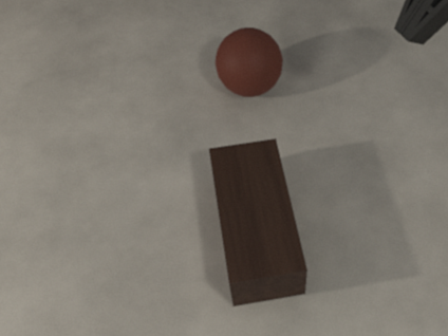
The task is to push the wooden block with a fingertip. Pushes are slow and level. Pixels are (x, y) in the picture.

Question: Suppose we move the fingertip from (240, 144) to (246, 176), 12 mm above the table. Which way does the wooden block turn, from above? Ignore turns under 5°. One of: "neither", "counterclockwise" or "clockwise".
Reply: neither
